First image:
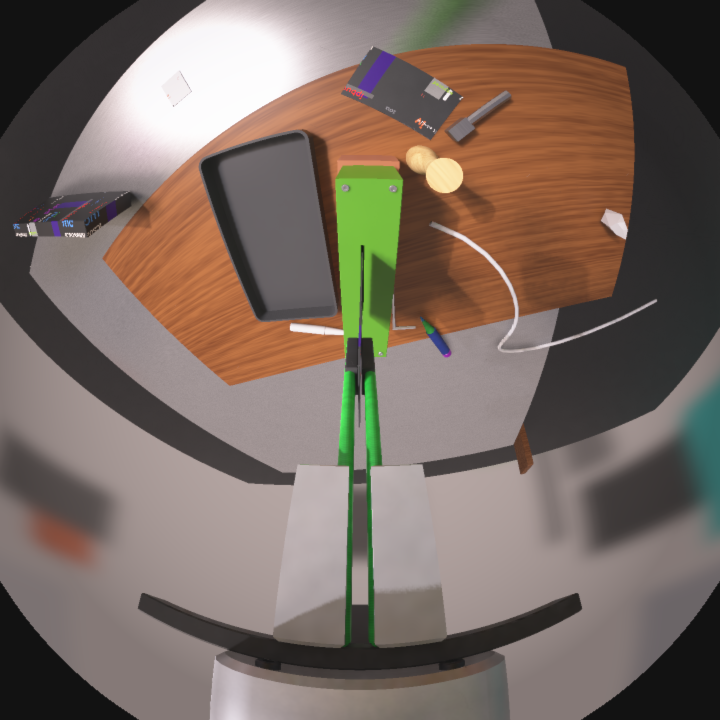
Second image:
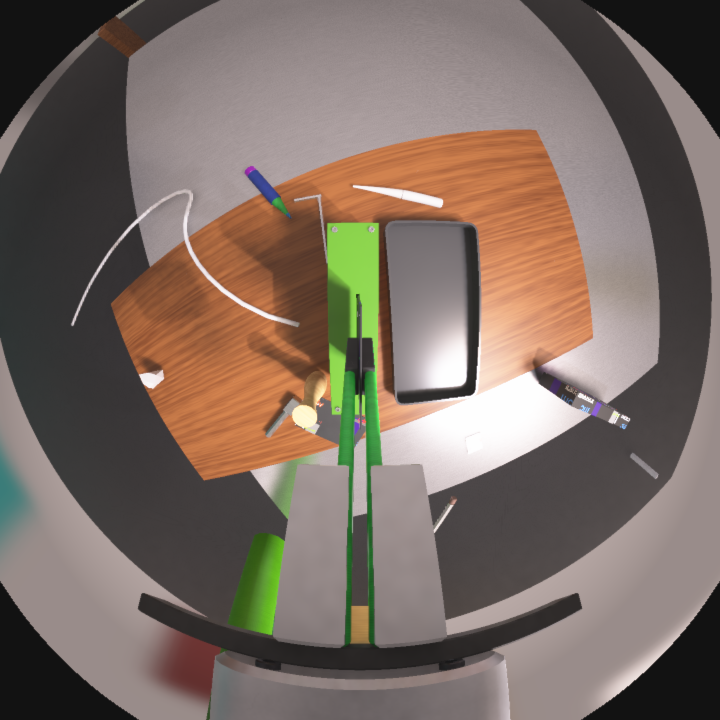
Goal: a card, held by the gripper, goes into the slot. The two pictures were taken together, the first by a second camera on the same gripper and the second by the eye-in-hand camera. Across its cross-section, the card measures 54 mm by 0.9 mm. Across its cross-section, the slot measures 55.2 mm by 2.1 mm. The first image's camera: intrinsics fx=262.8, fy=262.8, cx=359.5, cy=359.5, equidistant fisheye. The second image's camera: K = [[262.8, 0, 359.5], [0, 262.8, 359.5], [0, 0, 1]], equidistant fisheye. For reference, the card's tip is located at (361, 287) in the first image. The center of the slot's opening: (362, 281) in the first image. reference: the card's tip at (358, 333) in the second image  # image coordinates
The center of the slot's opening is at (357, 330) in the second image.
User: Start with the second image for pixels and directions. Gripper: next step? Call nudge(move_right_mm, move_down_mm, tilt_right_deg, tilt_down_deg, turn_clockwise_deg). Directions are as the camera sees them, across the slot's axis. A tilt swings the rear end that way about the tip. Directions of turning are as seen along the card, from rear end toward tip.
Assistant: nudge(-0.2, -0.2, 0, 0, 0)
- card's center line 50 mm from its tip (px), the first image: (360, 343)
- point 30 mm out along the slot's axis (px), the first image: (361, 308)
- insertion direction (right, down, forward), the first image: [0.02, -0.77, 0.63]
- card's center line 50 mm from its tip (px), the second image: (359, 350)
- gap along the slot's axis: 9 mm
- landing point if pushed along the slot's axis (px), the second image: (358, 330)
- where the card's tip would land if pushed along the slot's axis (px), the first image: (362, 280)
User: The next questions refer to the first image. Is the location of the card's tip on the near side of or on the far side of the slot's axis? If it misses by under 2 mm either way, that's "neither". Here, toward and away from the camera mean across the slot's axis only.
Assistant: neither
